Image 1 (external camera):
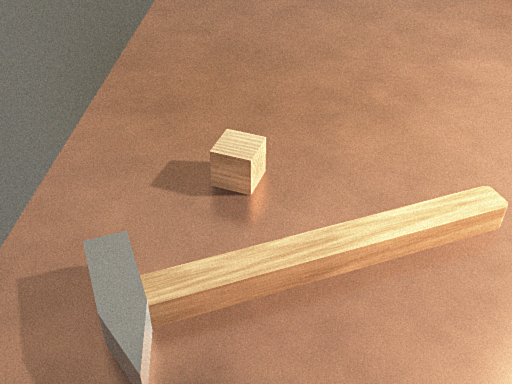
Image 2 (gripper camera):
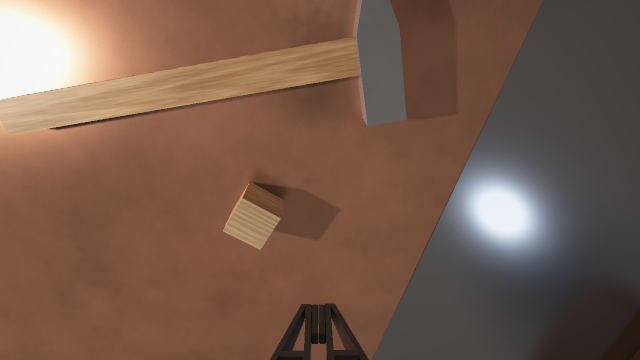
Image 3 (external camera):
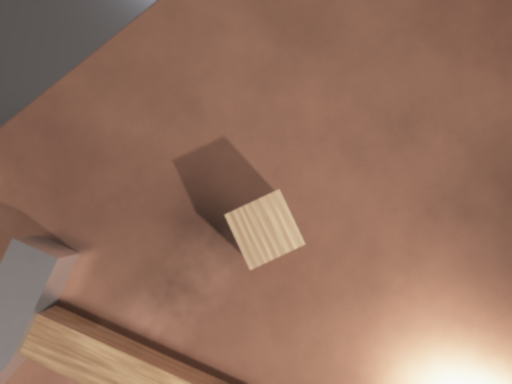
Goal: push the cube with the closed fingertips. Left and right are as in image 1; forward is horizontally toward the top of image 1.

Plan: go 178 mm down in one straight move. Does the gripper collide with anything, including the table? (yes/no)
yes
